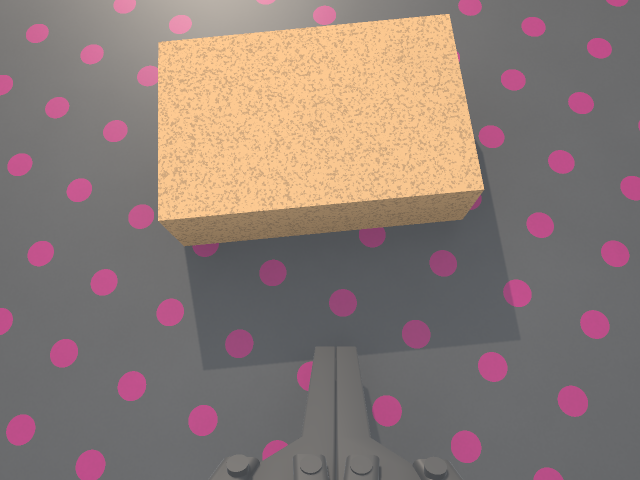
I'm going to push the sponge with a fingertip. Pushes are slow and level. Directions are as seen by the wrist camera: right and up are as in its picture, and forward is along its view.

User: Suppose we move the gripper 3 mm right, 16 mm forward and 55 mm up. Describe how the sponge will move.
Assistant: It slides, and turns counterclockwise by about 5° (seen from above).

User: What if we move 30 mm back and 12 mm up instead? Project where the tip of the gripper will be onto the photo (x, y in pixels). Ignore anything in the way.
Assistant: (339, 339)
